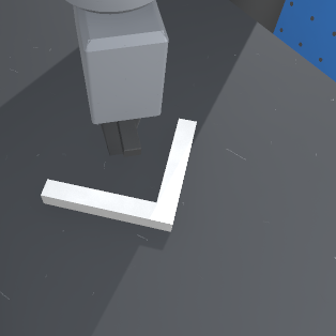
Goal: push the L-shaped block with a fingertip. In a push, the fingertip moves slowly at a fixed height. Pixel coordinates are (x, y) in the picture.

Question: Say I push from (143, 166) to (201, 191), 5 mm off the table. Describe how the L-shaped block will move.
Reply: It slides, and turns clockwise by about 20° (seen from above).
